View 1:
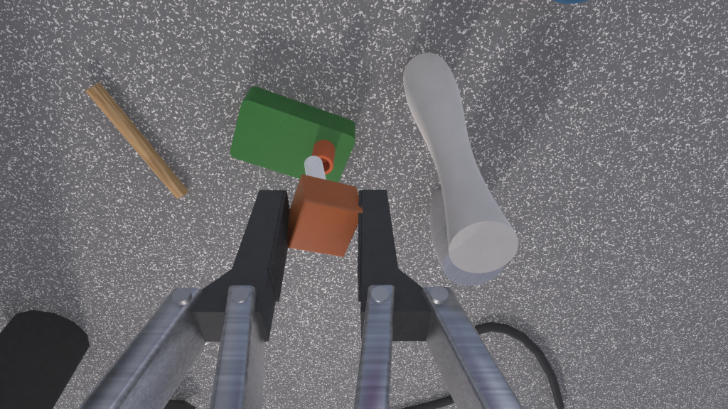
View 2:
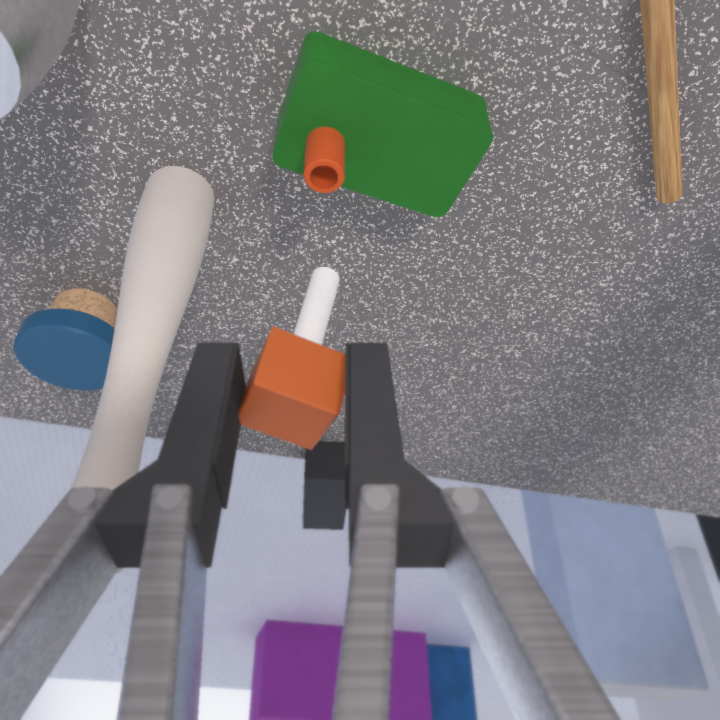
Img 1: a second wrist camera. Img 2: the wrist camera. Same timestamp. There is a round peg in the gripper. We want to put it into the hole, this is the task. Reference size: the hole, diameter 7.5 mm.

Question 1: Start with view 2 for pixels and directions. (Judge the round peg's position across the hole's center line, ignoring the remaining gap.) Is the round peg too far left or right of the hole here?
right
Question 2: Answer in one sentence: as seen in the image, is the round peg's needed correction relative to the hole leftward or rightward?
Its needed correction is leftward.
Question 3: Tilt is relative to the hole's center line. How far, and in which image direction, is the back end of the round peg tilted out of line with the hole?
10° to the left
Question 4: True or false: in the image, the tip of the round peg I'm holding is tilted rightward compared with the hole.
True
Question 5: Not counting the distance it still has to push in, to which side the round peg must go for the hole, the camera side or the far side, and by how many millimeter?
To the camera side, 14.0 mm.
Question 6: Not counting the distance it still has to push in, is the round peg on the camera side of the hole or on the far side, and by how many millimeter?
On the far side, 14.0 mm.
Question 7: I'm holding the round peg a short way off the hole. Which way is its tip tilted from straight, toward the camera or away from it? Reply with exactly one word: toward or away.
toward
